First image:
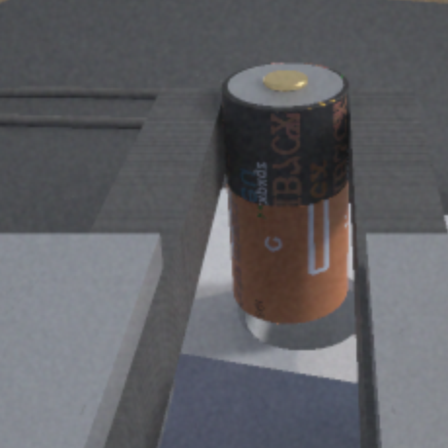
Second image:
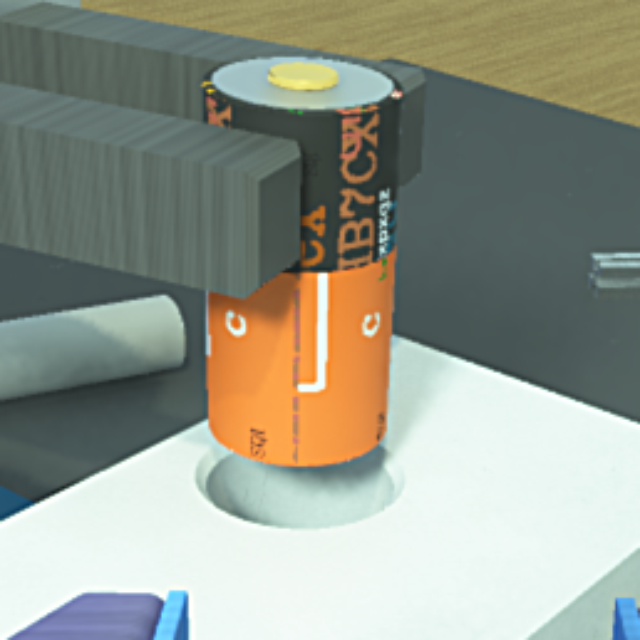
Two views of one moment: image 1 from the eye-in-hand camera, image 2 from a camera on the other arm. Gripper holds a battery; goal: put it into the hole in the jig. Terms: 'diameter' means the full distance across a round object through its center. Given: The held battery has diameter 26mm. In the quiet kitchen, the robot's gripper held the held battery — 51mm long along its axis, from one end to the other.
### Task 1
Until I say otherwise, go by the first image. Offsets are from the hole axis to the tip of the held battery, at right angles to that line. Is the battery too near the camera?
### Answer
Yes
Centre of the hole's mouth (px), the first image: (304, 306)
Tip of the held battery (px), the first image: (290, 288)
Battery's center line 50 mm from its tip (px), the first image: (285, 83)
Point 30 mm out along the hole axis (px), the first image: (302, 192)
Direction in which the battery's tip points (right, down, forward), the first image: [0.00, 0.92, 0.40]
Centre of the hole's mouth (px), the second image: (300, 474)
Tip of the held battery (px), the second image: (298, 424)
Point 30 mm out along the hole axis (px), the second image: (303, 283)
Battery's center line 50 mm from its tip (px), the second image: (303, 81)
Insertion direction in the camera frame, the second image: [-0.07, 0.85, 0.53]
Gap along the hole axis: 6 mm
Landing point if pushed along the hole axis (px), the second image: (297, 463)
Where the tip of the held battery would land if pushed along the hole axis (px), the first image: (291, 311)

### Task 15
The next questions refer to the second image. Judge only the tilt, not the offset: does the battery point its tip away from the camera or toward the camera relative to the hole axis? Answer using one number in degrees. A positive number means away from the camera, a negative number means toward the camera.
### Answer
0
